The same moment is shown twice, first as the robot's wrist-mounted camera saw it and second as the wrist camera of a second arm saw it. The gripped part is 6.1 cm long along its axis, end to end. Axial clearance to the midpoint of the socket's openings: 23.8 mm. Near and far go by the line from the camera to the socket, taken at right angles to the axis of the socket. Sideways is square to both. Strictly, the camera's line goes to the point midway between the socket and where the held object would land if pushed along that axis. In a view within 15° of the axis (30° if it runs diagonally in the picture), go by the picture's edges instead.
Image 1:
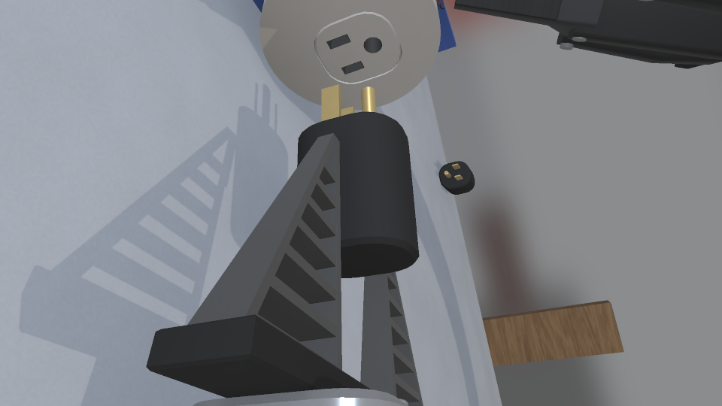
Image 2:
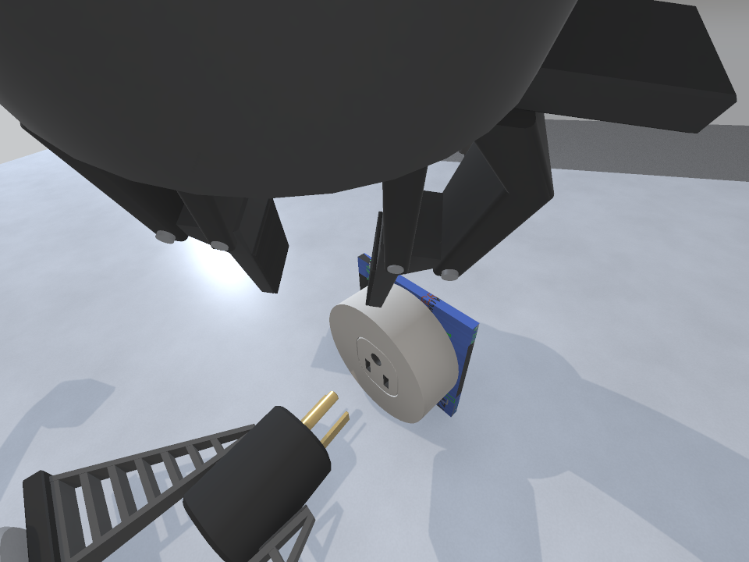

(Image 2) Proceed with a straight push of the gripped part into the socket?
Not yet. Swing the gripped part's tail end 9.2° up in the image and 2.7° away from the camera, pivoting on its tip. Turn it 2.3° counterclockwise, as seen from its tail end. Shift the gripped part 1 mm up in the image and 2 mm toward the camera. Then push it straight in.
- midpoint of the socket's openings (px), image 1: (358,50)
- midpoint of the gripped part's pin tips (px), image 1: (352,94)
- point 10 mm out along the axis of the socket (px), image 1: (358,67)
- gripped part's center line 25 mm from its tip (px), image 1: (354,156)
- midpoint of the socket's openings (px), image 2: (376,367)
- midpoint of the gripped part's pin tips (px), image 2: (336,400)
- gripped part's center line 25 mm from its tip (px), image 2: (294,448)
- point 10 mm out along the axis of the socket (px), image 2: (360,380)
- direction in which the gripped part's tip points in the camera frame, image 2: [0.62, -0.55, 0.55]
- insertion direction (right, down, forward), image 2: [0.74, -0.46, 0.49]
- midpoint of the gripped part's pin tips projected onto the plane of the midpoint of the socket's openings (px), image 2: (375,369)
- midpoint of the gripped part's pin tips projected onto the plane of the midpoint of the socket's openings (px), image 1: (352,51)
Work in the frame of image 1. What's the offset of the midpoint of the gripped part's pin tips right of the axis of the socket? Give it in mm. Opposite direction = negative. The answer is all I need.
-2
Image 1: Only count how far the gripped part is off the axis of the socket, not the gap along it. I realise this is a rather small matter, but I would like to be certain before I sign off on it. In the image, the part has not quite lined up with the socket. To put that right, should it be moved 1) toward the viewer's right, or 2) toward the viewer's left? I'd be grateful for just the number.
1
